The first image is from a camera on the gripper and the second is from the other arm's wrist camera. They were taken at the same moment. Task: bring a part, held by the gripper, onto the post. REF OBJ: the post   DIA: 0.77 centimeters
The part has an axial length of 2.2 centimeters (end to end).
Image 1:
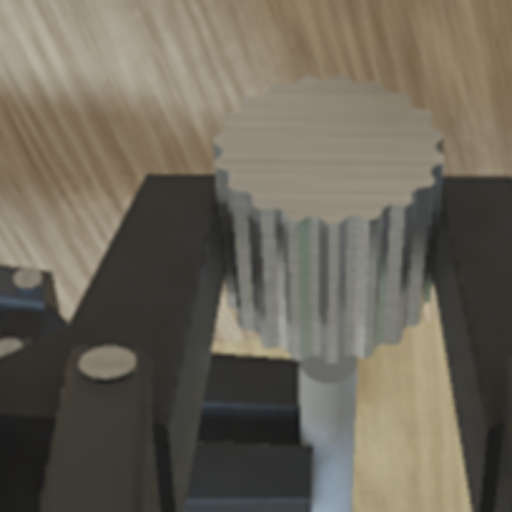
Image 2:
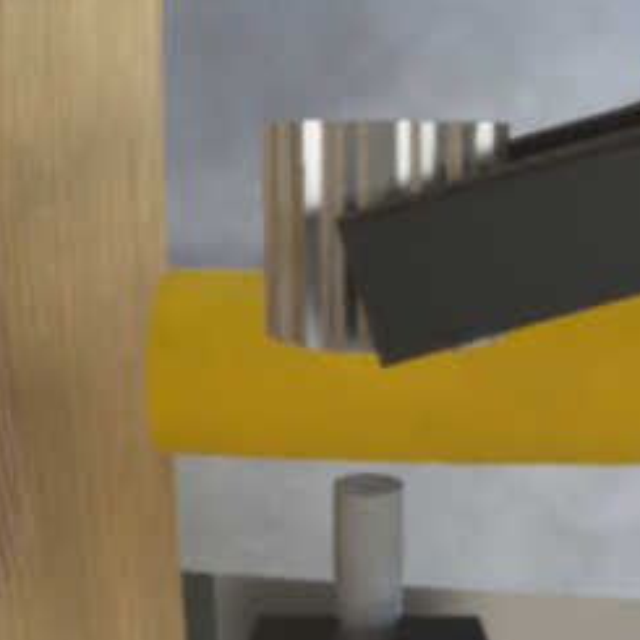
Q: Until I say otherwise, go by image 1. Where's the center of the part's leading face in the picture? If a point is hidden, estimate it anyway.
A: (328, 283)

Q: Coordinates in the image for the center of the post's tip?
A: (328, 360)

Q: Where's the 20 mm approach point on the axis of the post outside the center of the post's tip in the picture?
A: (329, 255)

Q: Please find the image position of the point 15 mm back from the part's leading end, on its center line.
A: (328, 190)

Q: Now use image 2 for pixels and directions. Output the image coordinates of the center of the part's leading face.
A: (385, 329)

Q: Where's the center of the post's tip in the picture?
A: (368, 484)

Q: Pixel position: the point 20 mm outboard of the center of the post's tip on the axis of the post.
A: (368, 301)

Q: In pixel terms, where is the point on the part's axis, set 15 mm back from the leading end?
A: (386, 186)

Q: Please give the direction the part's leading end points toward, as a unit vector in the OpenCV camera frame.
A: [0.00, 0.94, 0.34]

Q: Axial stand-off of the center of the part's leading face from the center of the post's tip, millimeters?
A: 17 mm

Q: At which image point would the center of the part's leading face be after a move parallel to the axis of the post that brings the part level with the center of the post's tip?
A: (385, 484)

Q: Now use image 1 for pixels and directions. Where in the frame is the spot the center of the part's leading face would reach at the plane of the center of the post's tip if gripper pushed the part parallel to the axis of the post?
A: (327, 371)

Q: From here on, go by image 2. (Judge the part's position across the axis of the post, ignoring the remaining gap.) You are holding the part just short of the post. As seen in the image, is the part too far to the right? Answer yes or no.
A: Yes

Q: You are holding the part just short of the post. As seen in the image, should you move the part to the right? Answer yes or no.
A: No

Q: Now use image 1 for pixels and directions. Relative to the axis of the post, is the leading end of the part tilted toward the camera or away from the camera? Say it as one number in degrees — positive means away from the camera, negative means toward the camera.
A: 0.0

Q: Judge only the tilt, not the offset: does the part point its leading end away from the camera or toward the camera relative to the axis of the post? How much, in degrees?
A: 0.0°
